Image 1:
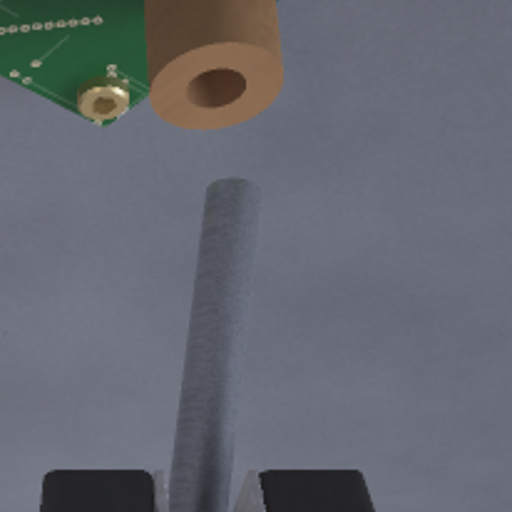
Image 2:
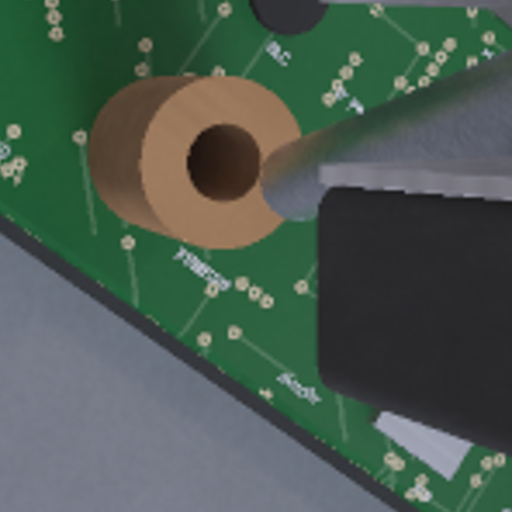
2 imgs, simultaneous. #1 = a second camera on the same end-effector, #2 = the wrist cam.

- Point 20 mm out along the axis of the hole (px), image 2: [329, 179]
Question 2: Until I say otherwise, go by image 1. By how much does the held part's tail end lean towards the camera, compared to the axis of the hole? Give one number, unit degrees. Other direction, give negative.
-1
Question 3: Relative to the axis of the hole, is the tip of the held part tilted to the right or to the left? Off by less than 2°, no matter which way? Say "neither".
Right
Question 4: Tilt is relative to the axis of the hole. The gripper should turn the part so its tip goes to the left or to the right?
So the tip goes to the left.
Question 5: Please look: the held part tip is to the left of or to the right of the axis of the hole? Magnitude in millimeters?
Right, 0.9 mm
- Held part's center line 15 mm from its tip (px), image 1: [216, 339]
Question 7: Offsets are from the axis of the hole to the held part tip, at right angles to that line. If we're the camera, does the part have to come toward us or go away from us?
away from us
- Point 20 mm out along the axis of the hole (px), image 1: [230, 269]
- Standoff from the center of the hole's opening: 12.5 mm
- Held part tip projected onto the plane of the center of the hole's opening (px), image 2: [235, 171]
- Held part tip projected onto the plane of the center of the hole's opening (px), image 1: [224, 82]
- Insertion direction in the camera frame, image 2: [-0.33, 0.00, 0.94]
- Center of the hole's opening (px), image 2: [224, 162]
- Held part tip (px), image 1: [234, 193]
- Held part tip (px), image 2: [297, 181]
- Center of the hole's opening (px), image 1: [215, 88]
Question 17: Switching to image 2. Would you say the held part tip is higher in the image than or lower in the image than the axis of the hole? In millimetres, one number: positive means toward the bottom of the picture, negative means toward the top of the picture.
0.5
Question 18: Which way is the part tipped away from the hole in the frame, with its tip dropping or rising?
dropping
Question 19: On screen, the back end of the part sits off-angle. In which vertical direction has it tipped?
Up
